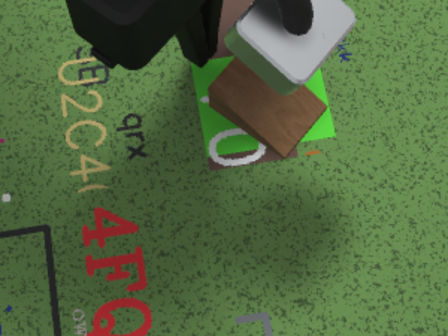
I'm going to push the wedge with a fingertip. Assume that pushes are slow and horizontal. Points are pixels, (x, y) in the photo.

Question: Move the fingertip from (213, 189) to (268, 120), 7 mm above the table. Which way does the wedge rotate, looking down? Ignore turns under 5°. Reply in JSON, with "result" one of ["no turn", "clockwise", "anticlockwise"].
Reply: {"result": "anticlockwise"}

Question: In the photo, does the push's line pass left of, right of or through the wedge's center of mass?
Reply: Right of it

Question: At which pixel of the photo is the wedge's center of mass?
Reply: (258, 94)
